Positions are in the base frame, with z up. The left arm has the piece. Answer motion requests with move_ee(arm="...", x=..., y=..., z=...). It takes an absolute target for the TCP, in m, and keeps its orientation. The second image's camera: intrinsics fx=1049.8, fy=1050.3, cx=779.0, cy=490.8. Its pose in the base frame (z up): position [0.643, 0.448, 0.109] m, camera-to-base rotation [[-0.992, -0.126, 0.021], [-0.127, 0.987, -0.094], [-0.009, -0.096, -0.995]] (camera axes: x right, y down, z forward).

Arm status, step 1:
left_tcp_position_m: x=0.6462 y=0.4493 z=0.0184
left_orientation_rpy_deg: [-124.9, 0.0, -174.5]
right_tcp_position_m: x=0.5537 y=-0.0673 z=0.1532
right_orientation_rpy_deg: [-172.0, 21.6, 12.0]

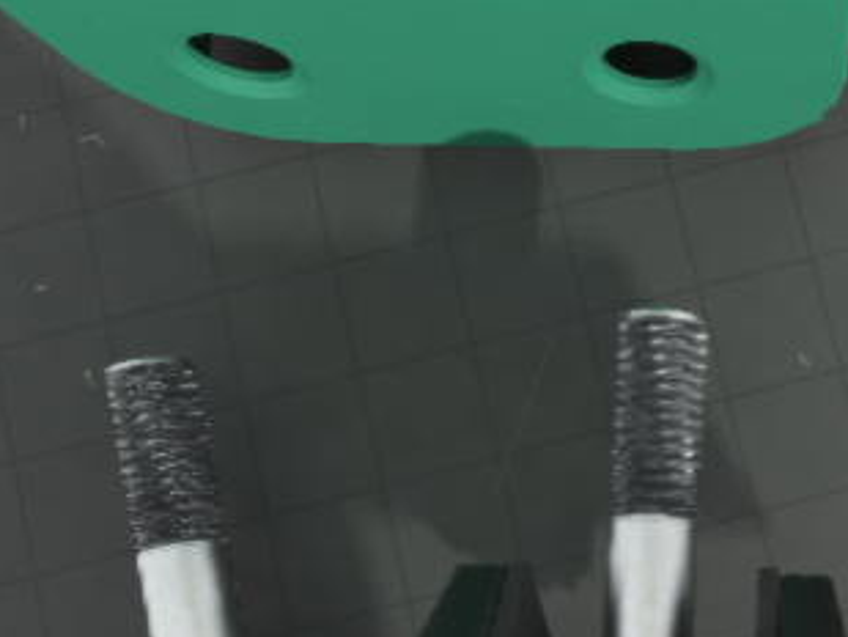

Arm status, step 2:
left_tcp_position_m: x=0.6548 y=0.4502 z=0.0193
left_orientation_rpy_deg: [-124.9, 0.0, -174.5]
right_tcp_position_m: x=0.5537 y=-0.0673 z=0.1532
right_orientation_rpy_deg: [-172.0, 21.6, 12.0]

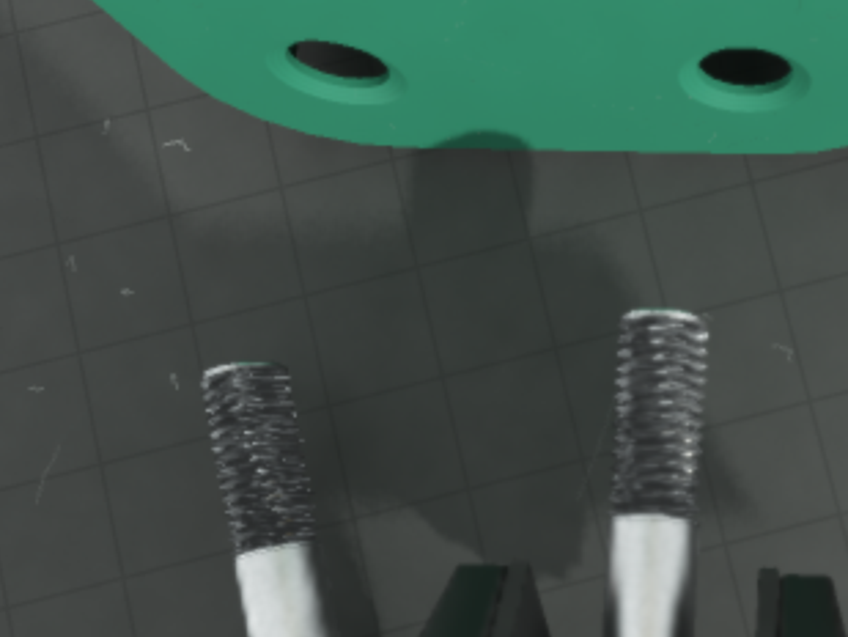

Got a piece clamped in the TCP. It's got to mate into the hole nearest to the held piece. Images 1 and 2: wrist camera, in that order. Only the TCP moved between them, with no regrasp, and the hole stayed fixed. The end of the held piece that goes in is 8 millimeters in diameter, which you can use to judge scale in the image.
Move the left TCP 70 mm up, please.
move_ee(arm="left", x=0.6548, y=0.4502, z=0.0893)
